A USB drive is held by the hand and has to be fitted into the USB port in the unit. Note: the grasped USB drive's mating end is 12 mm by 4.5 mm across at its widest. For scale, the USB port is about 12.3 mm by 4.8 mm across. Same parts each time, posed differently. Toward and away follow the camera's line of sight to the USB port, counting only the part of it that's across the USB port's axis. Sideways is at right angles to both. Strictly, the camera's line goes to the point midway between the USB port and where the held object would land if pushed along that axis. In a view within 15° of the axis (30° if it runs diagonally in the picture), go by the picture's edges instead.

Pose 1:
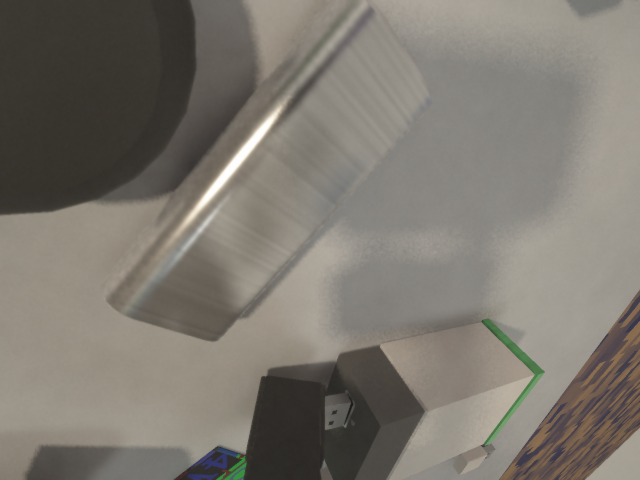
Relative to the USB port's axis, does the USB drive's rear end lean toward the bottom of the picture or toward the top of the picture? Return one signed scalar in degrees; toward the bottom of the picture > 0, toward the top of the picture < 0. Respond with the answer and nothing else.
-4
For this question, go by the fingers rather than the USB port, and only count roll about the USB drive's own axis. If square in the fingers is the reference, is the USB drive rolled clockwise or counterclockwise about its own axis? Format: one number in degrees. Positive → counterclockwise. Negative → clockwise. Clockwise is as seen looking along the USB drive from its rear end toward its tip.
0
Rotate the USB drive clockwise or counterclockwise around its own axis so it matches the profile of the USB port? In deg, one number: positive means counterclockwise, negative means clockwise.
-5
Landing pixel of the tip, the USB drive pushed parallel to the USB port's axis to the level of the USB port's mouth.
(345, 408)

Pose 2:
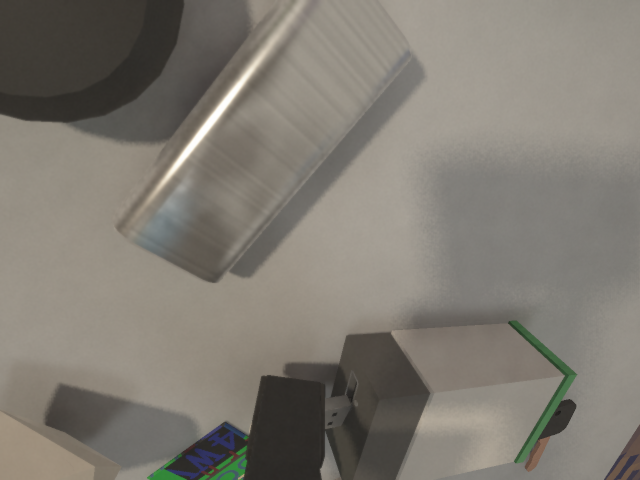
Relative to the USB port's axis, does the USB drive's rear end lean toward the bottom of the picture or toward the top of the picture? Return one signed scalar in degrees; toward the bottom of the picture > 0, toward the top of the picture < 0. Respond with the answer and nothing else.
2
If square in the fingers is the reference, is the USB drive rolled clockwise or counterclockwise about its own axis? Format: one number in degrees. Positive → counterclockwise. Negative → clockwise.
-7
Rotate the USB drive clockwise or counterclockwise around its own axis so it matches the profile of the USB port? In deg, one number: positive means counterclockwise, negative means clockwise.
8
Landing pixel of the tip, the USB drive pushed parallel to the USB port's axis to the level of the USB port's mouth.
(346, 410)

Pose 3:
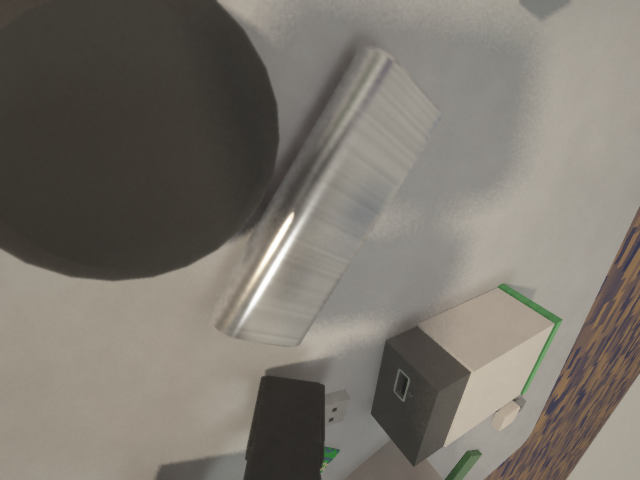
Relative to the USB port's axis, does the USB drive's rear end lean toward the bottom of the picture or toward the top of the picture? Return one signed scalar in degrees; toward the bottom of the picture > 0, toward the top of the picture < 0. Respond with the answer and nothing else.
-9
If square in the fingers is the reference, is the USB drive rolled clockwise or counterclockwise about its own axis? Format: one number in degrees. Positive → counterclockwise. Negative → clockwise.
-3
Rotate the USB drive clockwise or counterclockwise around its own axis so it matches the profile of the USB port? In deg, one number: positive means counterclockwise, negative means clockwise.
3
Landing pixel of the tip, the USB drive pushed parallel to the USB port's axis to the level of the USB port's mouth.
(404, 373)

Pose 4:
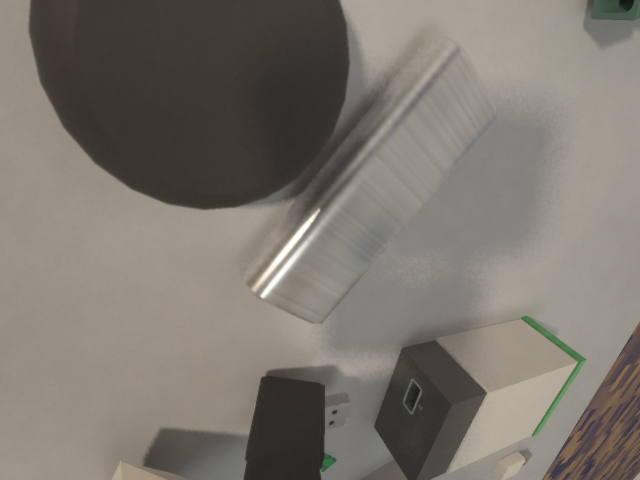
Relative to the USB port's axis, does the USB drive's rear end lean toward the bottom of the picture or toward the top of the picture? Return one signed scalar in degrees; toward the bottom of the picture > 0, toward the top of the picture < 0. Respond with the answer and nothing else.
-4
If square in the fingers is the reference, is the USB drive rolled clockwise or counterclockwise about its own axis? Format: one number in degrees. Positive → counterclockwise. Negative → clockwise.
0
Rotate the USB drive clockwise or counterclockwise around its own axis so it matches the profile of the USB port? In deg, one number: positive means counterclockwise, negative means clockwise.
0
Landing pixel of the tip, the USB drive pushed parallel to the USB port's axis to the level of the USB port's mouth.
(411, 389)

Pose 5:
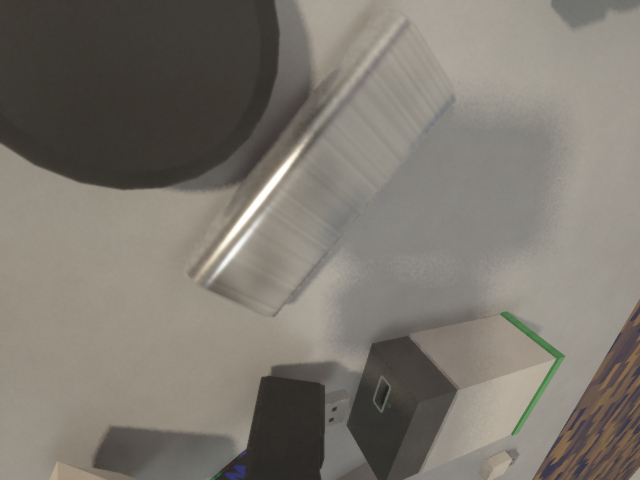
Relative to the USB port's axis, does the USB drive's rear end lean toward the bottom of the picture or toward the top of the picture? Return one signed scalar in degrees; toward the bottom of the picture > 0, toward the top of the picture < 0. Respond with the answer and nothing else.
0
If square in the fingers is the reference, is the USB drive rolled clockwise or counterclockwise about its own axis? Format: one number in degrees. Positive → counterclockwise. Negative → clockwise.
0
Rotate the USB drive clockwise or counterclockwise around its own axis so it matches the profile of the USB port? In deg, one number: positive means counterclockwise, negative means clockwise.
0
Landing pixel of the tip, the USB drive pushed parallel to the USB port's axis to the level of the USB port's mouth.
(381, 394)

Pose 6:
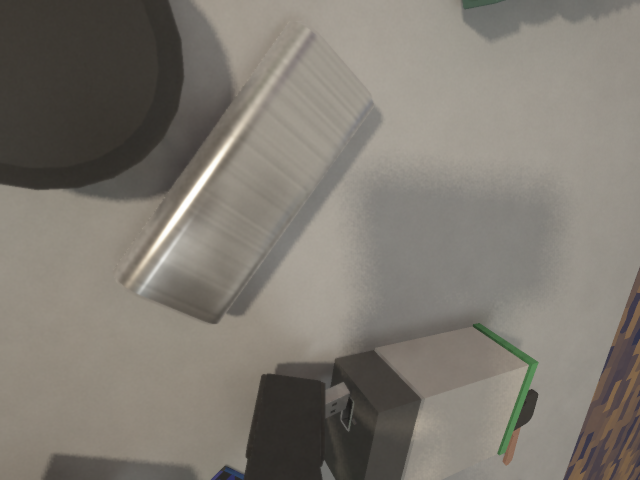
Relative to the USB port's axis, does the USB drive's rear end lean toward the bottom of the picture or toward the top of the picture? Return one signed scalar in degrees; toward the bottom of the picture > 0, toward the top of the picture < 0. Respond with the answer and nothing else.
8
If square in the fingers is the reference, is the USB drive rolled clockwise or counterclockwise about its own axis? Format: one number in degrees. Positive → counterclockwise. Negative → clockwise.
-11
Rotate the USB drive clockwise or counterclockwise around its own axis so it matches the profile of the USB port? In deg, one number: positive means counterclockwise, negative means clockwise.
19
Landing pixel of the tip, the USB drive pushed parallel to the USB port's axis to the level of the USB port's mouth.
(351, 393)

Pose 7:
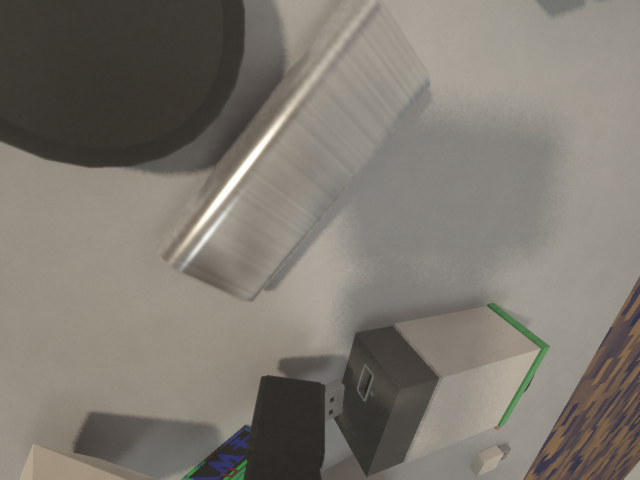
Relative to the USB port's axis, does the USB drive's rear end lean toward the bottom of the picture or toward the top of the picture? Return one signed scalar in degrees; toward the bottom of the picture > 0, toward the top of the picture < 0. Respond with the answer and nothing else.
9
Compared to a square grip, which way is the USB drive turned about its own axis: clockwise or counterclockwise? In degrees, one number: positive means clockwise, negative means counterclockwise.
-10
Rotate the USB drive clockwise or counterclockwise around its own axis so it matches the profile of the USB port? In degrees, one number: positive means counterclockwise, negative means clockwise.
-10
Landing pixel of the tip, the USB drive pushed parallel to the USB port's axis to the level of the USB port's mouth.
(365, 388)

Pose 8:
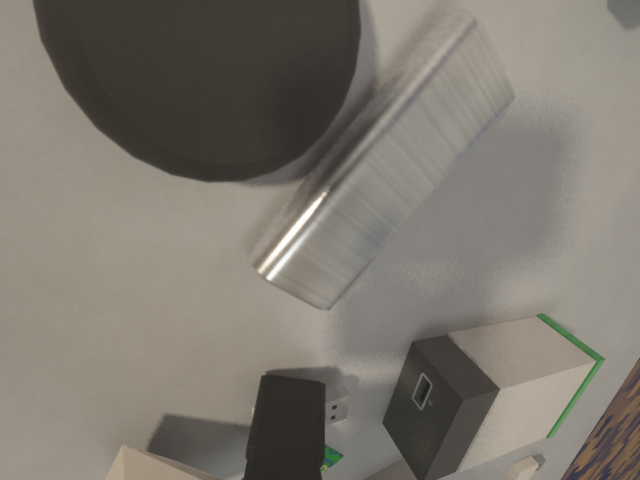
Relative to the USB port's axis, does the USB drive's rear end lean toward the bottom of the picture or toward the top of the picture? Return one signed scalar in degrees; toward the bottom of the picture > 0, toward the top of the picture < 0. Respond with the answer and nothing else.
4
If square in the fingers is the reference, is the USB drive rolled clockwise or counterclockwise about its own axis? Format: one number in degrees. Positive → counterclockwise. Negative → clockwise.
0
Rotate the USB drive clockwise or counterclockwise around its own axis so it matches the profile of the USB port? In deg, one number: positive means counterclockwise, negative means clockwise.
0
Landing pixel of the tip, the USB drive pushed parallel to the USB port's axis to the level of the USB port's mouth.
(415, 384)
